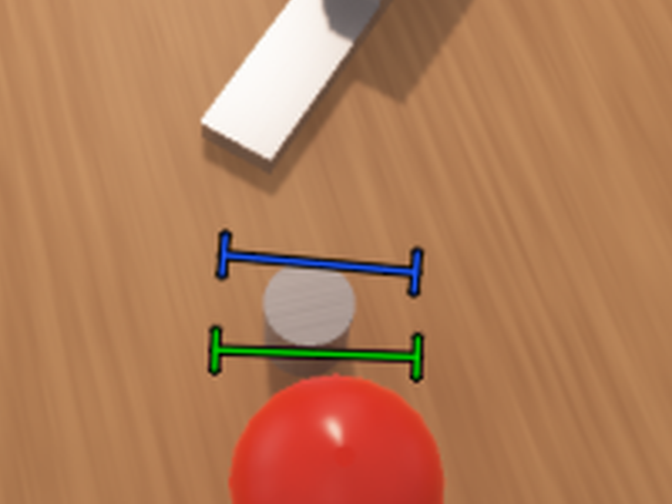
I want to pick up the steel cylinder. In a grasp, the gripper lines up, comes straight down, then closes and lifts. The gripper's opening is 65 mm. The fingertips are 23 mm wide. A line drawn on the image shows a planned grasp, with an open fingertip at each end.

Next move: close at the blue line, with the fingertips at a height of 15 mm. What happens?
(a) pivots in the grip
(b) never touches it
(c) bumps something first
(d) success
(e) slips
e
